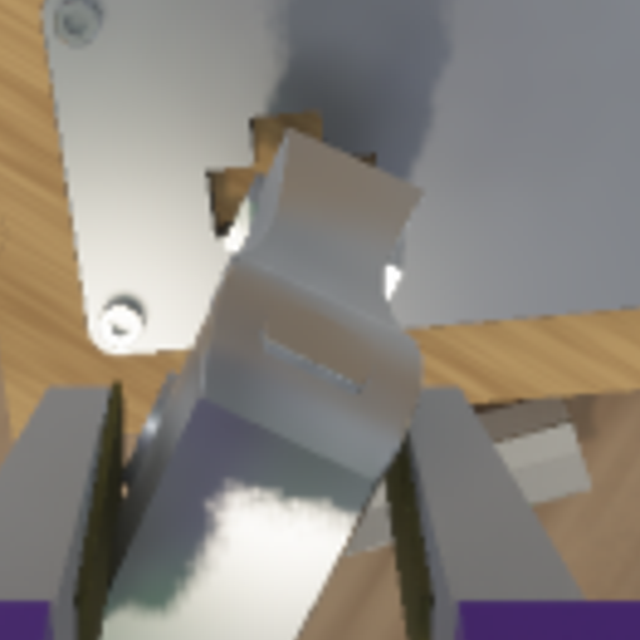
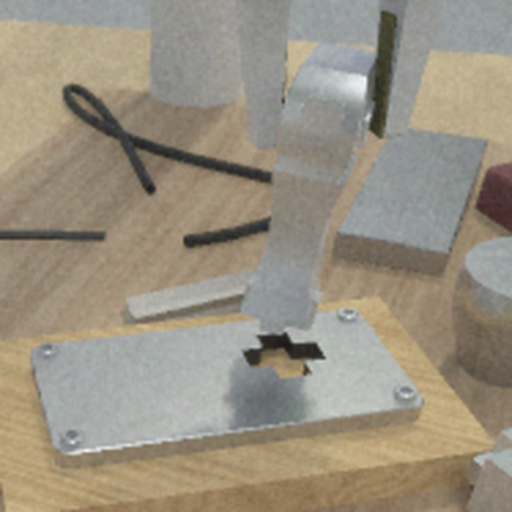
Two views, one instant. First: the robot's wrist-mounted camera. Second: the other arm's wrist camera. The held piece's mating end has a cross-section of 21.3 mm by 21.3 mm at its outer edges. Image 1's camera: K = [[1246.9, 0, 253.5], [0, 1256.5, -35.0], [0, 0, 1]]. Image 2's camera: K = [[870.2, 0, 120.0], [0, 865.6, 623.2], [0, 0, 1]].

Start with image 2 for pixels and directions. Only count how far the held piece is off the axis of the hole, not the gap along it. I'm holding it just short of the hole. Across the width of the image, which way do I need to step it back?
To the right.
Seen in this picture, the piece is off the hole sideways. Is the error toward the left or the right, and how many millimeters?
Toward the left, 3.6 mm
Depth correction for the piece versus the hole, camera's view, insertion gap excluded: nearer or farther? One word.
farther
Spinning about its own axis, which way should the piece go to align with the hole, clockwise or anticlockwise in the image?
It should go anticlockwise.
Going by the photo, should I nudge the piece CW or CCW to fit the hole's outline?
Nudge it 30° CCW.
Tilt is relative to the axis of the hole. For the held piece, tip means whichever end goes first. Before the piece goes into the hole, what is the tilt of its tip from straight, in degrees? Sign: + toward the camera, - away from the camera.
+5°
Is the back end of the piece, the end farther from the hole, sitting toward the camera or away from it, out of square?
Away from it
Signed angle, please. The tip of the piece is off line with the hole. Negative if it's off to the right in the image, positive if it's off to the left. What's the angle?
6°
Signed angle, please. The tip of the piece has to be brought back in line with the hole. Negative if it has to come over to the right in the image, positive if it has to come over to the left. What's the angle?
-6°
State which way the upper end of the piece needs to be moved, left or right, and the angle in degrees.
Left, 6 degrees
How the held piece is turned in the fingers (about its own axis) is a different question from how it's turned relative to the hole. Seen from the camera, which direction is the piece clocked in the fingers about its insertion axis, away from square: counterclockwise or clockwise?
clockwise
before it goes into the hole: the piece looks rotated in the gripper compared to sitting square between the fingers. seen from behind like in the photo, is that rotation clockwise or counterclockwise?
clockwise
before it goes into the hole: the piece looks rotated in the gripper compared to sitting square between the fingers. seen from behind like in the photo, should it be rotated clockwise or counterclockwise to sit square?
counterclockwise
